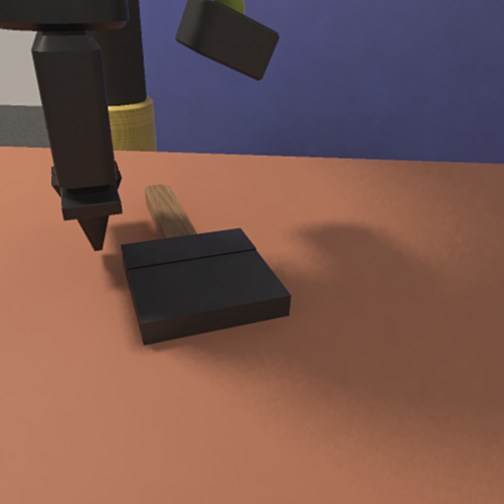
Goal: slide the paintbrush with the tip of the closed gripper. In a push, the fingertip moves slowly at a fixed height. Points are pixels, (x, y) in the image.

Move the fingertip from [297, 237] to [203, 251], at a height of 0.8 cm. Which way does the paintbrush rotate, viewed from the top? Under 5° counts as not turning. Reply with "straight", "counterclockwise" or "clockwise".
straight
